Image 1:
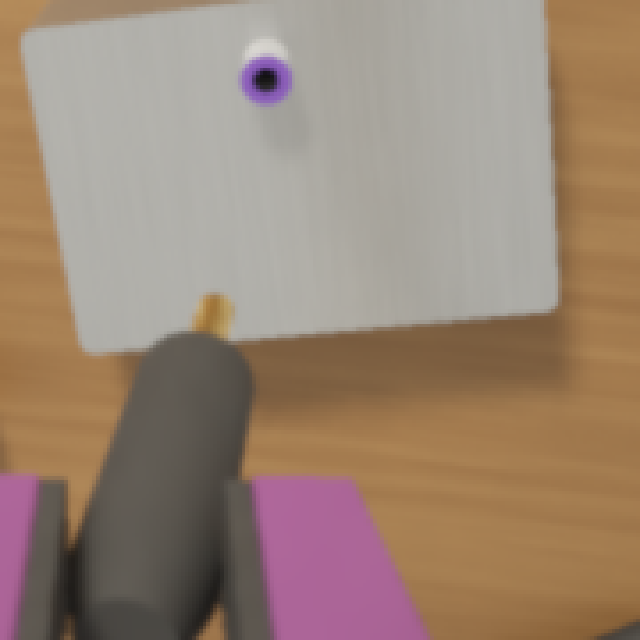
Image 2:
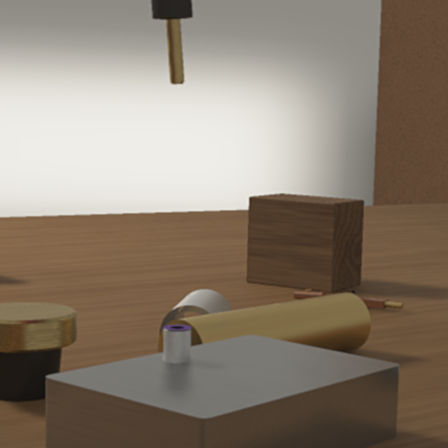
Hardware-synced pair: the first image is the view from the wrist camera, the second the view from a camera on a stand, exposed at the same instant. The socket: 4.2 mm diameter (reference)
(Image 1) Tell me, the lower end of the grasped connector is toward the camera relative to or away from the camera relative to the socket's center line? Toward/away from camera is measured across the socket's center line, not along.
away

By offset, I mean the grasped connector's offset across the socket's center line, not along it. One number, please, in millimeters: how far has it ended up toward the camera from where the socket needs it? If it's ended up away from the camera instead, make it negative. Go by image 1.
-4 mm

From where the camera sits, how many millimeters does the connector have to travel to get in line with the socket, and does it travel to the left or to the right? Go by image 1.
4 mm, to the right

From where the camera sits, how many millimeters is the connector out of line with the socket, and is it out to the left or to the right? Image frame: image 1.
4 mm, to the left

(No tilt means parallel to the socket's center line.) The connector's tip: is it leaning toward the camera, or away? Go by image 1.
away

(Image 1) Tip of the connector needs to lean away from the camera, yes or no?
No

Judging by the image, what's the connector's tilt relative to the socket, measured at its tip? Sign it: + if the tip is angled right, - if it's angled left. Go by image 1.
4°

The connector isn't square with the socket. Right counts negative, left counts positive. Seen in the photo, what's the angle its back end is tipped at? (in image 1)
4°
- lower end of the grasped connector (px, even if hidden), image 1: (216, 308)
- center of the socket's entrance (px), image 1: (266, 80)
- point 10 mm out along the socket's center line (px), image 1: (265, 100)
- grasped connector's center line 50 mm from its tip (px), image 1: (138, 597)
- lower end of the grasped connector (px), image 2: (177, 84)
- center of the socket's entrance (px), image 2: (177, 327)
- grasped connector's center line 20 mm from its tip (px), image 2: (172, 10)
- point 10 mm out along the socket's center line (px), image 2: (178, 293)
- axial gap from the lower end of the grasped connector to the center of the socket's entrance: 69 mm
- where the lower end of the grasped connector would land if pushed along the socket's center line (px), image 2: (172, 331)
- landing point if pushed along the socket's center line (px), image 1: (237, 102)

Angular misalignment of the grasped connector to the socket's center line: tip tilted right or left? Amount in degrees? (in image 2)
right, 5°
